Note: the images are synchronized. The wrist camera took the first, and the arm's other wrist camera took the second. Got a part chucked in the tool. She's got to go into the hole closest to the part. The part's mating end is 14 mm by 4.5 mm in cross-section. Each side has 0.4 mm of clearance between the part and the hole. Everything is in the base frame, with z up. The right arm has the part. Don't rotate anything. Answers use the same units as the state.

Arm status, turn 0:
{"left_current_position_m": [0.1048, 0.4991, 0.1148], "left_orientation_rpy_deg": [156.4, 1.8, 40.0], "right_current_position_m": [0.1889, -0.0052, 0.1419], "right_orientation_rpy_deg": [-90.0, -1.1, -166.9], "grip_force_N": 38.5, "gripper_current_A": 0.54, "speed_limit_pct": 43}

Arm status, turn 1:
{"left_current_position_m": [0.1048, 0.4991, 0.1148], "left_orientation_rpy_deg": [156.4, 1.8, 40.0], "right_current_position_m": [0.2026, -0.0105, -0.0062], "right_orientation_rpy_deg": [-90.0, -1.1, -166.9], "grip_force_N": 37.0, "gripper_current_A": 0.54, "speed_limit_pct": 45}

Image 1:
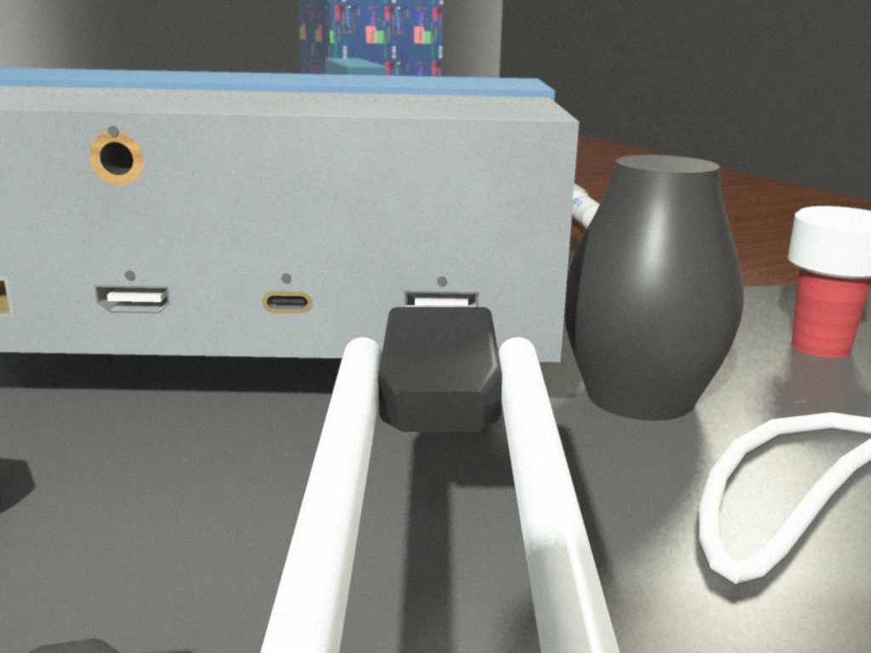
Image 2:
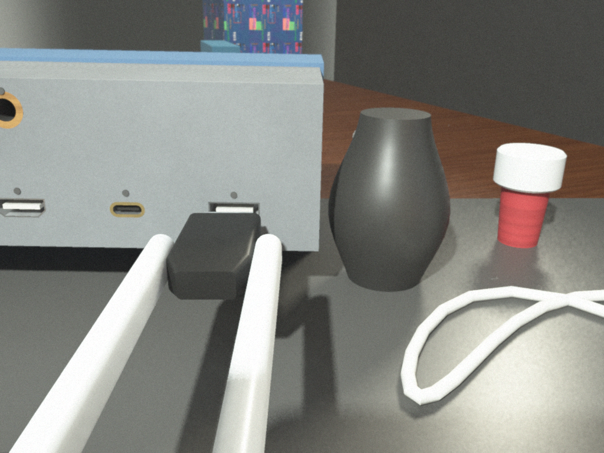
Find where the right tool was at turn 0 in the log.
[0.1889, -0.0052, 0.1419]
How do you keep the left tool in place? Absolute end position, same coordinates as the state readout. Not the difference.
[0.1048, 0.4991, 0.1148]
